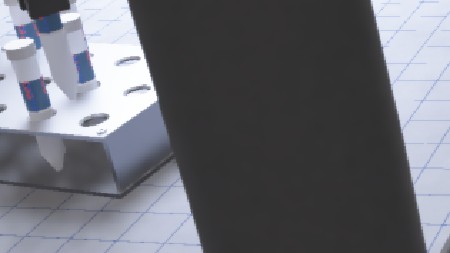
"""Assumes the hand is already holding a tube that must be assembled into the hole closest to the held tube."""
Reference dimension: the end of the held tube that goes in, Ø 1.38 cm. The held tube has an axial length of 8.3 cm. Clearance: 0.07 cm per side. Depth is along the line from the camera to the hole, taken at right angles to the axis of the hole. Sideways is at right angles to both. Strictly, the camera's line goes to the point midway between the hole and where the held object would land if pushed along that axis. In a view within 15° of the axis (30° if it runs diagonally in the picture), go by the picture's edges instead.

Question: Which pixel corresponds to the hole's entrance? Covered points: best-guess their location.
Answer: (94, 119)
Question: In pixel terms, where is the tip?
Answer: (72, 98)
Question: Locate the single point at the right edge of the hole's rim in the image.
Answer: (107, 116)
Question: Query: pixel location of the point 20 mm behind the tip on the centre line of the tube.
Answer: (62, 66)
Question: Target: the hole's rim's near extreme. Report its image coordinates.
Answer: (95, 124)
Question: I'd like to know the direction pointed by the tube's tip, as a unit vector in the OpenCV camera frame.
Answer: [0.14, 0.90, 0.40]
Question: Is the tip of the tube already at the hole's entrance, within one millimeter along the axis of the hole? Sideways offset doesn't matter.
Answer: No
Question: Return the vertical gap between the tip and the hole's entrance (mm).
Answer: 16.6
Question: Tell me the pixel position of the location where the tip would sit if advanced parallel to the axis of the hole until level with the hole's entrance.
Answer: (80, 124)
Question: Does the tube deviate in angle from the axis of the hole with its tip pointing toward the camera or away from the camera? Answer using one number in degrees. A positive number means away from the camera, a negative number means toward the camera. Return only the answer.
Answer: -2
